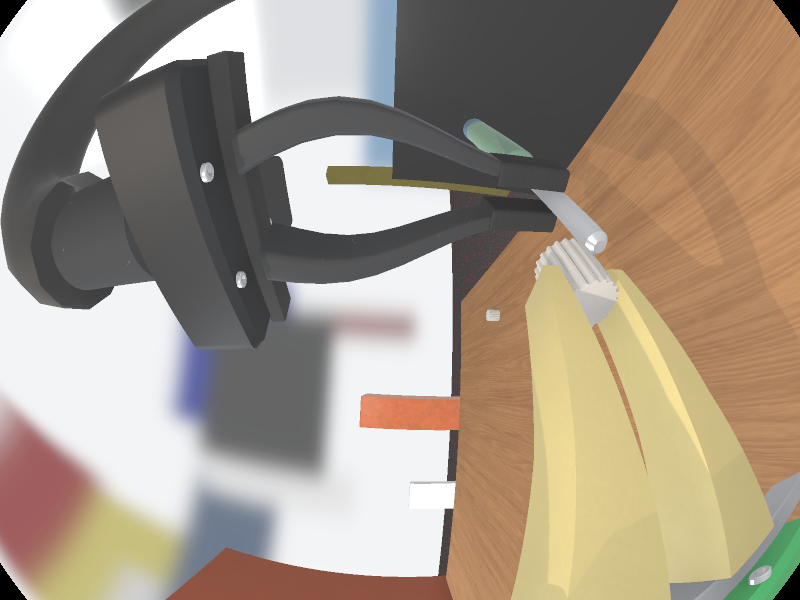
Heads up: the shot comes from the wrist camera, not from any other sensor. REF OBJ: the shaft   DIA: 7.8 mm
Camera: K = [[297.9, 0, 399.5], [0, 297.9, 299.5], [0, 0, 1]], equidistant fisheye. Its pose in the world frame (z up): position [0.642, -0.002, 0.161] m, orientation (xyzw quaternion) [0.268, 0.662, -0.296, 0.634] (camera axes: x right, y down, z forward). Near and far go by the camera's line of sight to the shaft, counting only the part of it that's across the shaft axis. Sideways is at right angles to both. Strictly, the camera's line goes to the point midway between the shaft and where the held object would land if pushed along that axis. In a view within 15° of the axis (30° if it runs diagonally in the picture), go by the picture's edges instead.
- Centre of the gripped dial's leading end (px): (562, 264)
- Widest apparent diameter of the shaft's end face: 14 px
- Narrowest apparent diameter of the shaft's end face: 10 px
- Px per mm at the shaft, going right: 3.5
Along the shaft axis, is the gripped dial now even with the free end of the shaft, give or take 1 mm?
Yes
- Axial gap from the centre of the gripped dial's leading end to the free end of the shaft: 0.2 mm
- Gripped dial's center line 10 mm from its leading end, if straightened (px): (578, 289)
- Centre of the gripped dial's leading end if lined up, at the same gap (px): (600, 247)
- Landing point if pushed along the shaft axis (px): (562, 264)
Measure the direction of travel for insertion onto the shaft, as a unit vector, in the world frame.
[0.00, -1.00, 0.04]
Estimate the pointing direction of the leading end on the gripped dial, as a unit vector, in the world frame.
[0.00, -1.00, 0.03]
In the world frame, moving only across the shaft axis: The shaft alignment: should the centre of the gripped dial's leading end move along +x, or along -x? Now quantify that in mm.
6.8 mm -x
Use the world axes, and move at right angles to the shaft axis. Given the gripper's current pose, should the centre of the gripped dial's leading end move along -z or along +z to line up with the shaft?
-z
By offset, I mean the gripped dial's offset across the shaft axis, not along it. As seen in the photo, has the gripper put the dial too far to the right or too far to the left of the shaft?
It has put it too far to the left.
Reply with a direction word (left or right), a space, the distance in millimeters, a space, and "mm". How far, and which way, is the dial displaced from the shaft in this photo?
left 11.4 mm
